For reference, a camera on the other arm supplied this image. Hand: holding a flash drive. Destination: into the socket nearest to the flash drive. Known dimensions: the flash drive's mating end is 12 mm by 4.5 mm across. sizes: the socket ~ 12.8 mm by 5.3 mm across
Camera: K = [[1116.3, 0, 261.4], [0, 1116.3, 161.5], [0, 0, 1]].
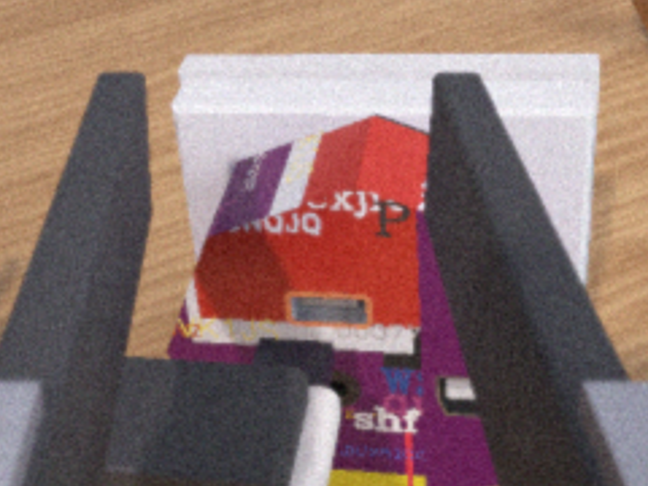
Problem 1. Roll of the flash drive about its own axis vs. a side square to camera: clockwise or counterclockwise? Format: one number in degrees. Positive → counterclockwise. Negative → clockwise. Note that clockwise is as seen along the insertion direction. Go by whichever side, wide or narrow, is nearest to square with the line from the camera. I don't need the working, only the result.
15
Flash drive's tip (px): (297, 349)
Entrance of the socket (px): (328, 310)
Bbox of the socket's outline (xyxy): [290, 296, 367, 324]
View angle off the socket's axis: 40°
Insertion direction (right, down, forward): [0.20, -0.52, 0.83]
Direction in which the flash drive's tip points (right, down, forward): [0.20, -0.52, 0.83]
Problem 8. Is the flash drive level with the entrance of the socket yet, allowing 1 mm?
No
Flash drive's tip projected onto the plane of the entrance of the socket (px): (308, 305)
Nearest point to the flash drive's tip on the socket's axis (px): (318, 354)
